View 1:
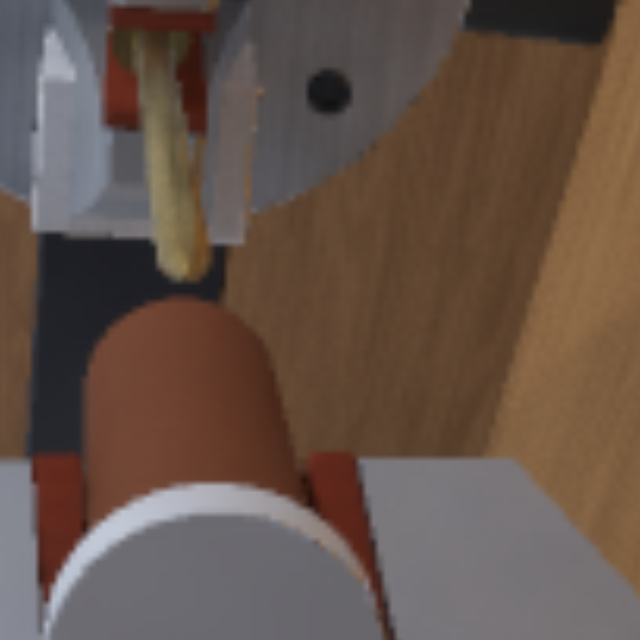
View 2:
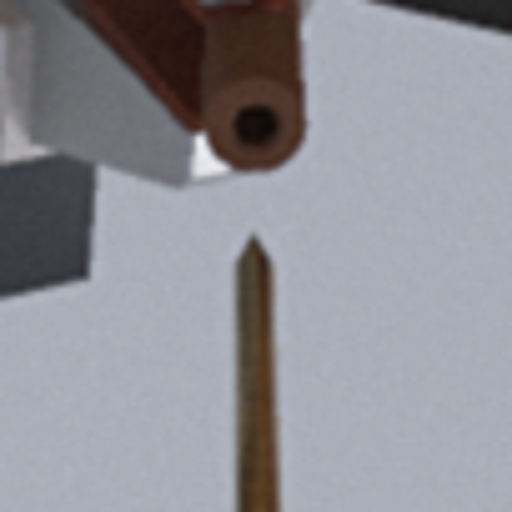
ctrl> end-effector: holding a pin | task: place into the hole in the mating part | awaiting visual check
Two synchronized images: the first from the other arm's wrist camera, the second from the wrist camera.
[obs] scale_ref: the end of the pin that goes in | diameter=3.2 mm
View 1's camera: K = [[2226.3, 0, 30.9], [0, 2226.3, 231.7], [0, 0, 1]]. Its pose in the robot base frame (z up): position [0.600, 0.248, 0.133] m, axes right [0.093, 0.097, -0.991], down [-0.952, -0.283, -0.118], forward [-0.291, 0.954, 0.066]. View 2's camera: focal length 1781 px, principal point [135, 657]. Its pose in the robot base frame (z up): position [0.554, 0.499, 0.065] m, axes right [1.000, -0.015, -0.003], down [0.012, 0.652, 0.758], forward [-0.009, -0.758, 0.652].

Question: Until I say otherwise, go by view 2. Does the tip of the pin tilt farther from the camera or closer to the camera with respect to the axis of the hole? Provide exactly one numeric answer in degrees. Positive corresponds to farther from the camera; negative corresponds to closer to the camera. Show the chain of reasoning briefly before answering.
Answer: If it were straight, the pin would be seen about 32° from end-on
It's seen about 32° from end-on
Its rear end leans 32 - 32 = 0°
Answer: 0
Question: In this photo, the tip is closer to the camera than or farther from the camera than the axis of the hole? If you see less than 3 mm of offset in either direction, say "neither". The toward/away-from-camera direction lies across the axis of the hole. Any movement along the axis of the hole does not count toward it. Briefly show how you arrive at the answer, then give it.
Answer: View 2: tip at [253, 236], hole at [255, 127]
View 1: tip at [187, 279], hole at [180, 389]
Let g be the gap along the axis, d the offset away from view 2's camera, and s the offset to the right in view 2
s ≈ -0.3 mm
In view 2 it looks 8.3 mm out along the axis: 0.47 g + 0.88 d = 8.3
In view 1 it looks 1.1 mm across the axis (right is positive): -0.96 d + 0.29 s = 1.1
Solving: g = 20.0 mm, d = -1.2 mm
Answer: neither
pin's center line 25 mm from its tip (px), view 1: [171, 172]
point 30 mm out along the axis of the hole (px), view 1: [160, 223]
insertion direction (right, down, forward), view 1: [-0.02, 0.27, -0.96]
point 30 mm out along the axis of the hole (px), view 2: [259, 322]
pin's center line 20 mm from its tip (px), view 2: [256, 386]
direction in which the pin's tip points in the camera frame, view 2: [0.04, -0.70, 0.71]
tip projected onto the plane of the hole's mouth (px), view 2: [251, 114]
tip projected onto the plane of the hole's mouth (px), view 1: [206, 399]
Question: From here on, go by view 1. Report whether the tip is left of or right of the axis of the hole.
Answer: right
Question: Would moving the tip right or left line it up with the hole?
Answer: left
